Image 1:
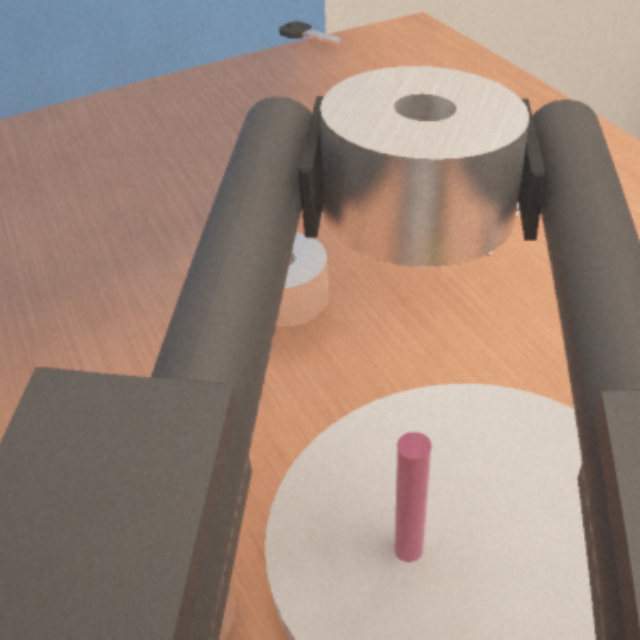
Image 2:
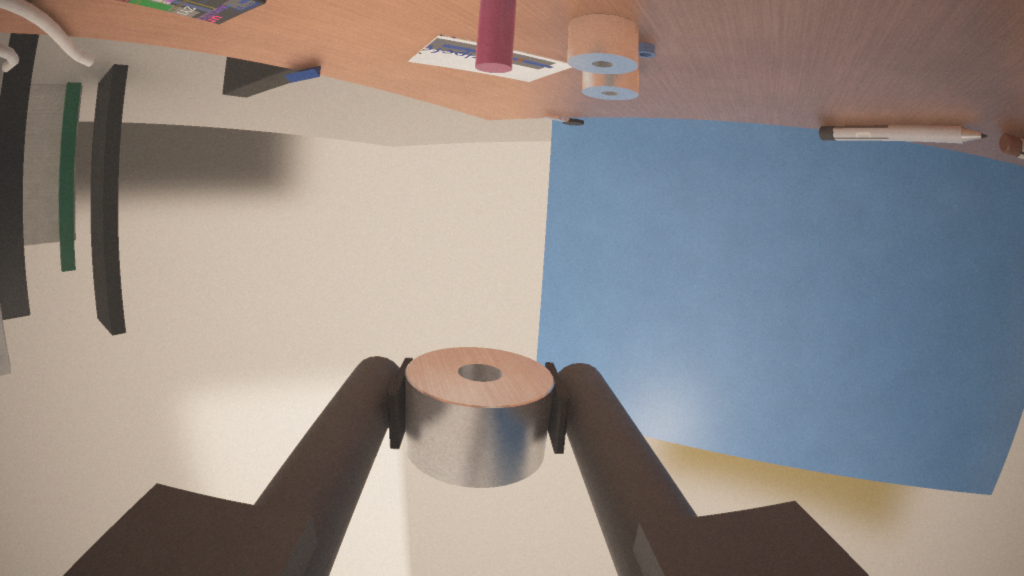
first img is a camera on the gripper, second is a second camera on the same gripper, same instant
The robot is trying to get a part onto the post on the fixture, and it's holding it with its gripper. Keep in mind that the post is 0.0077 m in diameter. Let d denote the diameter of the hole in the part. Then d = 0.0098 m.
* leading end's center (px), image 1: (419, 209)
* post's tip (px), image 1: (414, 445)
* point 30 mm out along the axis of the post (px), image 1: (418, 352)
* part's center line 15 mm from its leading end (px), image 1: (423, 130)
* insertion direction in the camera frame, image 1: [0.02, 0.85, 0.53]
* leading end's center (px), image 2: (480, 372)
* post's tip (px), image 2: (493, 68)
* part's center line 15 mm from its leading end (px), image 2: (476, 431)
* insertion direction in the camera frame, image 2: [0.06, -0.98, -0.18]
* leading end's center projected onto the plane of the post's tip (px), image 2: (496, 67)
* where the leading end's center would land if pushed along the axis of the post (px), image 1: (411, 446)
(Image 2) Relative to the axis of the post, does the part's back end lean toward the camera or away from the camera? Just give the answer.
away
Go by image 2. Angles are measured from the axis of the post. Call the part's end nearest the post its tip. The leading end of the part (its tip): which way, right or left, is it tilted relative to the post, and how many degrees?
Right, 2°
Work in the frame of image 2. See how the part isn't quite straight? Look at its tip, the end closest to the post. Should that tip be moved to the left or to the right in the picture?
Left
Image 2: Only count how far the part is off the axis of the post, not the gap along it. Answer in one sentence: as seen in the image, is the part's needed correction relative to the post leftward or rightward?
Its needed correction is leftward.
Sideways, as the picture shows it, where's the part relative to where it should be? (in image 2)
Too far right
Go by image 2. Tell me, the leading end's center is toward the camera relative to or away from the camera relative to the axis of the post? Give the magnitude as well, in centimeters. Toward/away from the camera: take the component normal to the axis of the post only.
toward, 0.05 cm
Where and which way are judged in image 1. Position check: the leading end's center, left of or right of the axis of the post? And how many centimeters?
left, 0.06 cm
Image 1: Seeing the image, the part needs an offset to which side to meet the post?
The right
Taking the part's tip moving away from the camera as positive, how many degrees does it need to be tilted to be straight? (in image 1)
2°
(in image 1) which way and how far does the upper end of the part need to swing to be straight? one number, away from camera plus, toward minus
-2°
